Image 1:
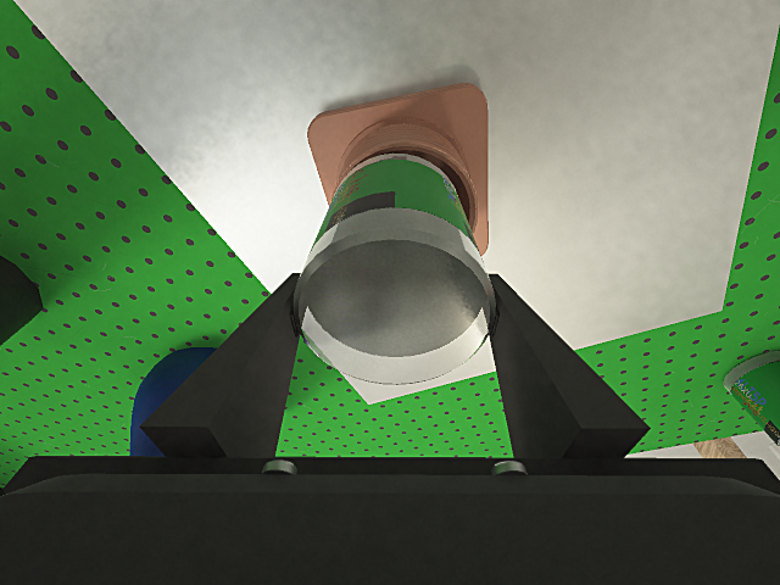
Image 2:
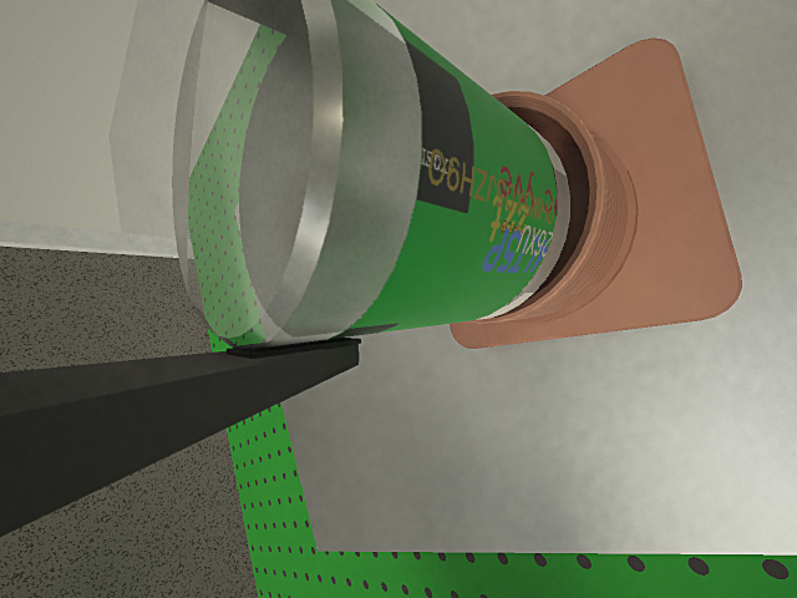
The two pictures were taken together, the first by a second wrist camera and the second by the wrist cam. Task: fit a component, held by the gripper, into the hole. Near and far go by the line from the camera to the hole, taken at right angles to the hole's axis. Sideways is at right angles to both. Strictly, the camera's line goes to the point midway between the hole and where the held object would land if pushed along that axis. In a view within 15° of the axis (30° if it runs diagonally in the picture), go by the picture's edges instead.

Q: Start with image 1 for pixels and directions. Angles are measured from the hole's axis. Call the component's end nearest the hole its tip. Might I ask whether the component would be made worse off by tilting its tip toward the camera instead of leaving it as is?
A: No
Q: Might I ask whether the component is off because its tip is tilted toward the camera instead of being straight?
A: No
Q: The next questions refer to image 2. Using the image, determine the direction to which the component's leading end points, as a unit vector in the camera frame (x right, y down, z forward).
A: [0.69, -0.03, 0.72]
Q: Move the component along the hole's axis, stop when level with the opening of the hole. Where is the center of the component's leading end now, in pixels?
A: (473, 224)
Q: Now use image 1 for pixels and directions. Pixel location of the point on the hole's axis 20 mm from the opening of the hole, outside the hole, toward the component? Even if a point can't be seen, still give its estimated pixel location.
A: (405, 243)
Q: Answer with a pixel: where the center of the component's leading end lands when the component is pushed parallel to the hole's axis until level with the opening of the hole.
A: (396, 218)
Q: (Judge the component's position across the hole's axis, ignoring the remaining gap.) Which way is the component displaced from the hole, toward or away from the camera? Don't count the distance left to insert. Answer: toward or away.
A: toward
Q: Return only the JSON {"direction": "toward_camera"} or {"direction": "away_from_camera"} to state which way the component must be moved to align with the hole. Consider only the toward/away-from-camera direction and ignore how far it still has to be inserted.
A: {"direction": "away_from_camera"}
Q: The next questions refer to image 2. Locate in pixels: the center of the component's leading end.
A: (471, 224)
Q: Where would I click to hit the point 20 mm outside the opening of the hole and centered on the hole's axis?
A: (436, 197)
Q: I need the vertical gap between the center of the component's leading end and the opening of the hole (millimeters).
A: 1.1 mm
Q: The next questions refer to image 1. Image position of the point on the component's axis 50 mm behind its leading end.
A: (394, 284)
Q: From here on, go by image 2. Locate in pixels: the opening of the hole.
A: (476, 211)
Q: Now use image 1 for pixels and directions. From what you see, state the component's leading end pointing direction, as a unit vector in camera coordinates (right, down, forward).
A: [0.02, -0.60, 0.80]
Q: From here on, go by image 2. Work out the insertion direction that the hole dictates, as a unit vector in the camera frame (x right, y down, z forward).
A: [0.67, -0.02, 0.75]
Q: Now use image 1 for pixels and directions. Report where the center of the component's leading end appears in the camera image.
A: (396, 219)
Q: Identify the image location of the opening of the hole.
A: (404, 220)
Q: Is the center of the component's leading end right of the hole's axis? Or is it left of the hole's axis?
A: Left
